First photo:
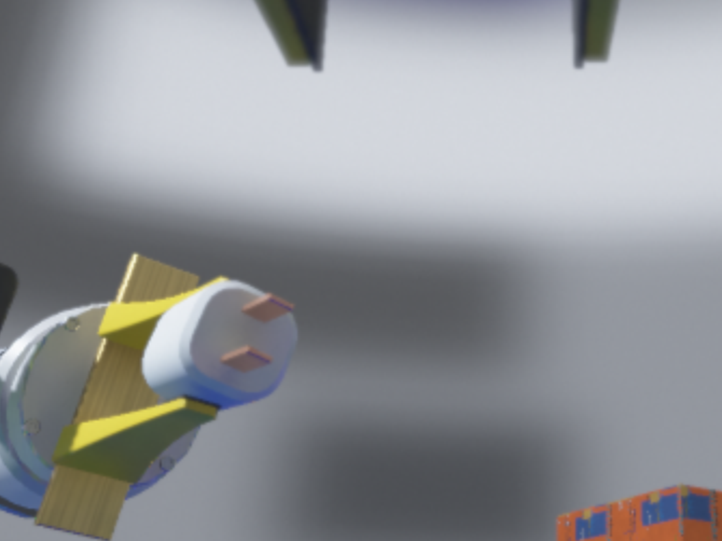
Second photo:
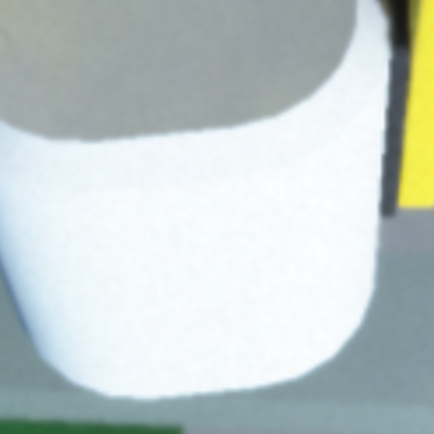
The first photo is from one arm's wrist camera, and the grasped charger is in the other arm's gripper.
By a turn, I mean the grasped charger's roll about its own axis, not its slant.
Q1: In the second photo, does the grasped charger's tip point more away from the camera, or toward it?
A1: Away
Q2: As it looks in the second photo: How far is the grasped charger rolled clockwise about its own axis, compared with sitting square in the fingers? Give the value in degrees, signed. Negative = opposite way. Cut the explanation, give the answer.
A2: -6
